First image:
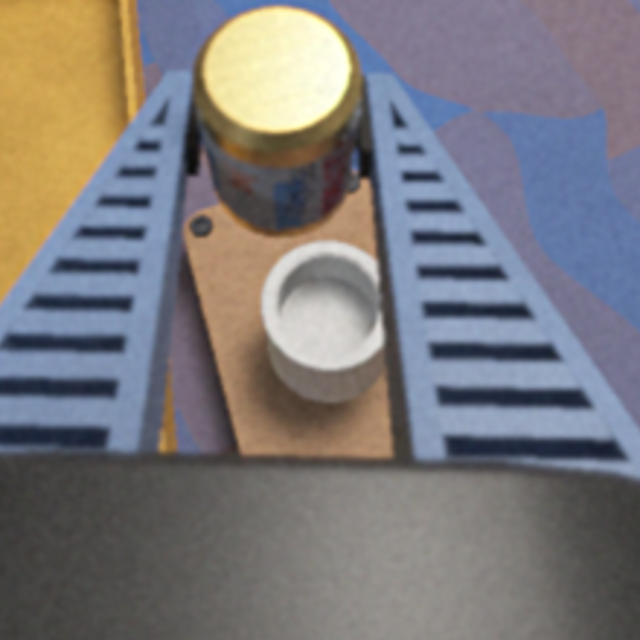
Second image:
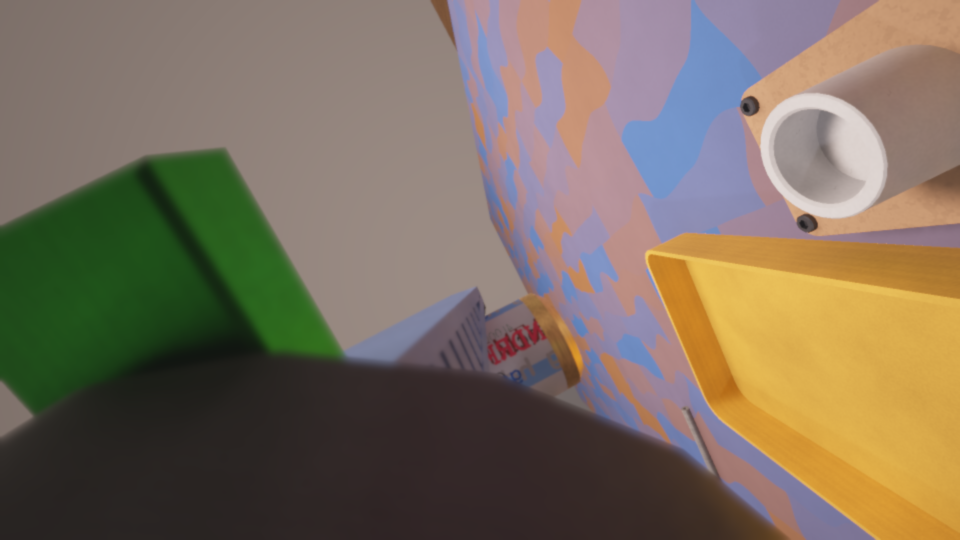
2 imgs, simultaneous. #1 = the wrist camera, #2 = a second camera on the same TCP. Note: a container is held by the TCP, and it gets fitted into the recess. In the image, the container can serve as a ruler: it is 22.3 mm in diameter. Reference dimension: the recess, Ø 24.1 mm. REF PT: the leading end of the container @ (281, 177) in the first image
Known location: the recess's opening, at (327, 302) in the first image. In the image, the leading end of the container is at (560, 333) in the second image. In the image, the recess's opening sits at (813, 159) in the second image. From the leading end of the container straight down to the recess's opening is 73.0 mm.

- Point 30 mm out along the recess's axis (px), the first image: (327, 245)
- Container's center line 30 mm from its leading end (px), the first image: (276, 83)
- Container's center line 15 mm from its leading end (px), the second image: (501, 364)
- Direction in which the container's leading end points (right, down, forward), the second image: [0.89, -0.44, 0.10]
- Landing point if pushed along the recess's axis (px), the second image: (853, 190)
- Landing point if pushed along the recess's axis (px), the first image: (296, 337)
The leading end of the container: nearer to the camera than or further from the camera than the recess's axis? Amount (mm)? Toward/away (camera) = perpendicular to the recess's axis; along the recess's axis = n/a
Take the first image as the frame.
Nearer, 8.2 mm
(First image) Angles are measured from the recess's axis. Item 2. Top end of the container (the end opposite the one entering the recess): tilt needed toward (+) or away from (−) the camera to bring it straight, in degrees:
-6°
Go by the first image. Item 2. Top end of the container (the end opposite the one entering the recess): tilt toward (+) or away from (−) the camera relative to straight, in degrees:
6°
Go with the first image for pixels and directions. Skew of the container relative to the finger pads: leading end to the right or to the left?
Right
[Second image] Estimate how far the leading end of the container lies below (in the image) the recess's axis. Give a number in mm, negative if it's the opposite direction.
10.4
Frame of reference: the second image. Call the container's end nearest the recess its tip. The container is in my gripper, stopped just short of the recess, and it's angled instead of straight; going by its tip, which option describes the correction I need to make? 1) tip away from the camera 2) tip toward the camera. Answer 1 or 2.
2
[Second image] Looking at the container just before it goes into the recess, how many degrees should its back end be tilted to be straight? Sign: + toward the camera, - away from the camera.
-6°
